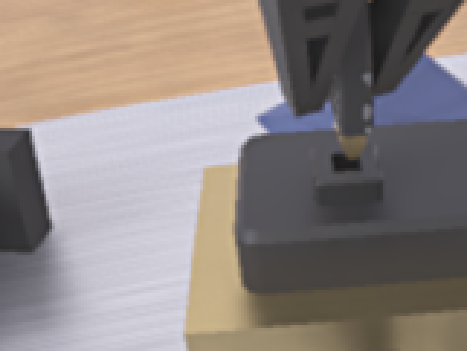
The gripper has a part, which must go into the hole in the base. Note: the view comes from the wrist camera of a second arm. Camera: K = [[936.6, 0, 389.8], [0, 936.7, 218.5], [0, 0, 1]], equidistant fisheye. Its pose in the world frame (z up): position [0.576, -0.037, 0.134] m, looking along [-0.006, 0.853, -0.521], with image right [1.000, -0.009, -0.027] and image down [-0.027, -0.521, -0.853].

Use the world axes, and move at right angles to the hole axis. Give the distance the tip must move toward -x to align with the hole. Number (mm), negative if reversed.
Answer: 1.1

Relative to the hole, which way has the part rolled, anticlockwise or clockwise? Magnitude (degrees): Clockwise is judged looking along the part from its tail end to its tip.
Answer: Hard to tell from this view: somewhere between 2° clockwise and 33° anticlockwise. A closer look or another angle would help.

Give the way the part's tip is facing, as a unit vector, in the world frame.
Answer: [0.00, 0.00, -1.00]

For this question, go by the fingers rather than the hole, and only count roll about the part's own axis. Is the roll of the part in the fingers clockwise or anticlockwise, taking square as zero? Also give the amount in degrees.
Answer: Can't tell exactly from this view: probably between 25° clockwise and 11° anticlockwise. I'd look again from closer, or from another side.

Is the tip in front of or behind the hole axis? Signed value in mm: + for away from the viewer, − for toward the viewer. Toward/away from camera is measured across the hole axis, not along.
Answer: -0.8

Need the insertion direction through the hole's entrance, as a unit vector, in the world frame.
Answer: [0.00, 0.00, -1.00]

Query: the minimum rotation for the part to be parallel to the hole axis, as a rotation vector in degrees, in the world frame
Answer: [0, 0, 0]

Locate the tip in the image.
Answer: x=352, y=153

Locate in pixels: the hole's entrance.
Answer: x=345, y=161

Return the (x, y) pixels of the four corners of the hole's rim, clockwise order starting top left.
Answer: x=330, y=153, x=358, y=151, x=362, y=170, x=332, y=172

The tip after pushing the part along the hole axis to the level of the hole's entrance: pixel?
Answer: x=352, y=164

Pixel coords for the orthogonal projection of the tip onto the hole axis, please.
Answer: x=345, y=151
